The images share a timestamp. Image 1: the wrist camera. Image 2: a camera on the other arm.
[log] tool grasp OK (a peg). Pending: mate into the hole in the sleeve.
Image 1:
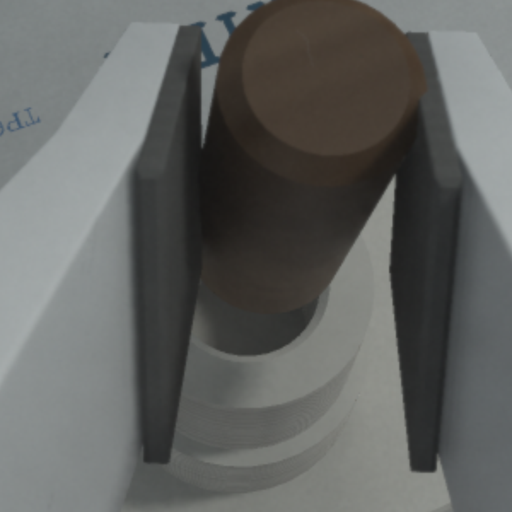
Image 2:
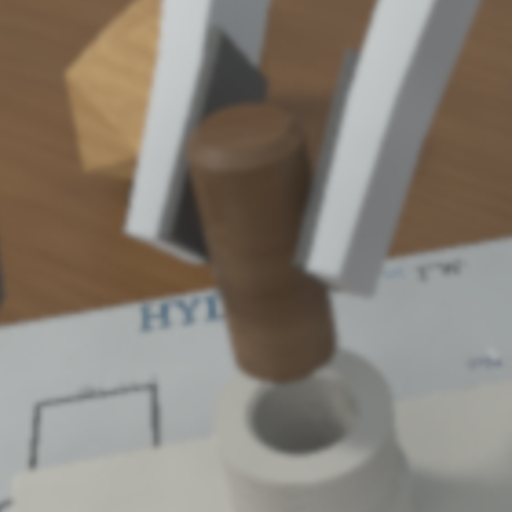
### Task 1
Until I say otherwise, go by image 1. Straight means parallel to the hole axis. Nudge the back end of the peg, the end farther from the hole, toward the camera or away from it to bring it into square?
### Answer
Away from it
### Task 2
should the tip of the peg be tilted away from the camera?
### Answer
no
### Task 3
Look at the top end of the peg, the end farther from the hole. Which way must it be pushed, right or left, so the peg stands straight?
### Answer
Left
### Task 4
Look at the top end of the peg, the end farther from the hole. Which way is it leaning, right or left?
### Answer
Right
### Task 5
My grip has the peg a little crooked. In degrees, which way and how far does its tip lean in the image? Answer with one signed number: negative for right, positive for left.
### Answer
4.1°
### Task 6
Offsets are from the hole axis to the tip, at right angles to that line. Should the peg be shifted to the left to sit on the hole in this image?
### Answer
Yes
